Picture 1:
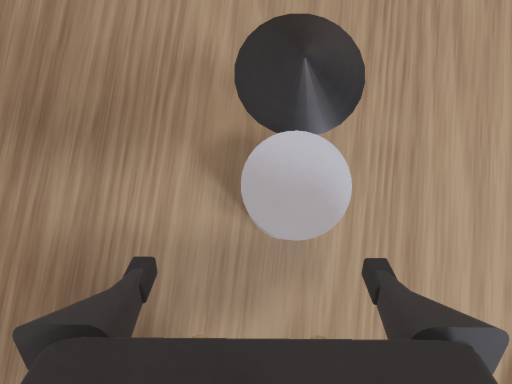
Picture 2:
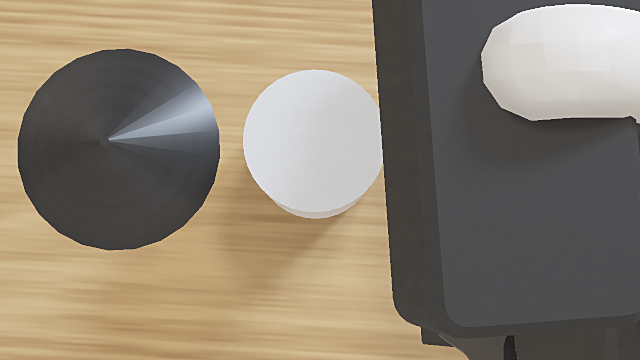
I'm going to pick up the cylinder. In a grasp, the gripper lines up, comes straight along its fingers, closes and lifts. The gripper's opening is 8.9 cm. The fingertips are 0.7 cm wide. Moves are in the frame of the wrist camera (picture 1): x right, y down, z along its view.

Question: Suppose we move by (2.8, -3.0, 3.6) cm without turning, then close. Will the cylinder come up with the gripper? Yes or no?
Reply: Yes

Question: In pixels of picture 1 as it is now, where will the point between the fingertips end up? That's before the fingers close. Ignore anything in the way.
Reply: (310, 195)

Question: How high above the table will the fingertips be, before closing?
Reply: 2.6 cm

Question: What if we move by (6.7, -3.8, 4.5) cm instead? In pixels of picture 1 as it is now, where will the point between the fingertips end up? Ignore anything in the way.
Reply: (376, 181)

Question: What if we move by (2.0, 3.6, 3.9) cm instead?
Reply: (295, 317)

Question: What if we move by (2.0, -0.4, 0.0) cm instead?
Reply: (306, 257)

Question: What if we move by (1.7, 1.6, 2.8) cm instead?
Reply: (290, 284)
